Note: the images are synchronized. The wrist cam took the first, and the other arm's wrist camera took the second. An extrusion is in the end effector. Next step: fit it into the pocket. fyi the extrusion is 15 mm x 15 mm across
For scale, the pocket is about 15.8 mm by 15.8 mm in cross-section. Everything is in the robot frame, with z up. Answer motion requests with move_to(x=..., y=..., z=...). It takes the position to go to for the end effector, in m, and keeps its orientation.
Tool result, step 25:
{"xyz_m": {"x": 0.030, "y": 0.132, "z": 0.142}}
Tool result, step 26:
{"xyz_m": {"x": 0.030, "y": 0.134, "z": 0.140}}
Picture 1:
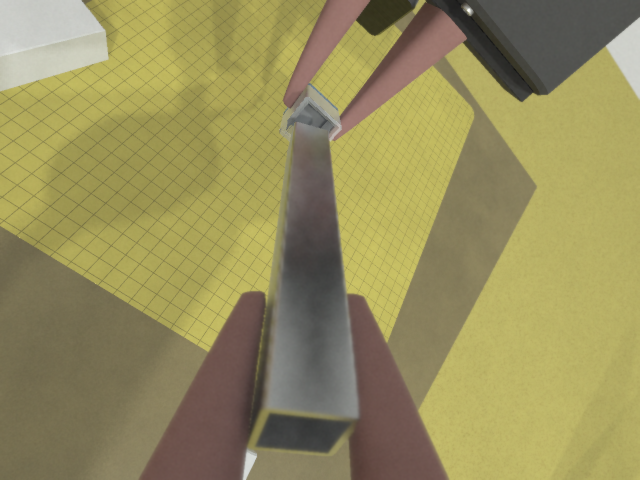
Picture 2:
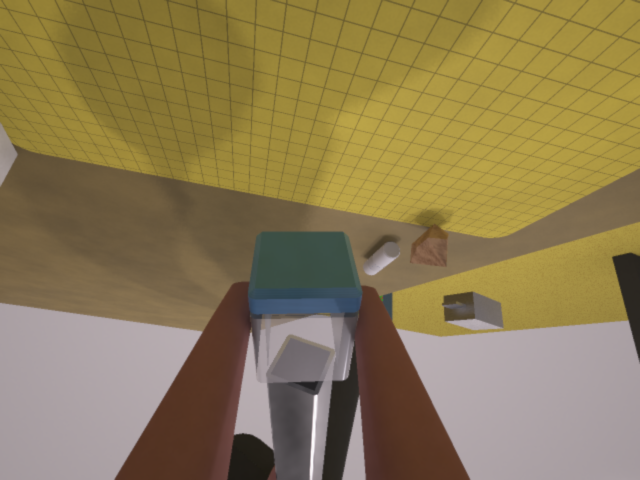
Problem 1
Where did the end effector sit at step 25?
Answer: {"x": 0.030, "y": 0.132, "z": 0.142}
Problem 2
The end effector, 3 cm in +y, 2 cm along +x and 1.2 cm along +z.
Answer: move_to(x=0.050, y=0.164, z=0.152)
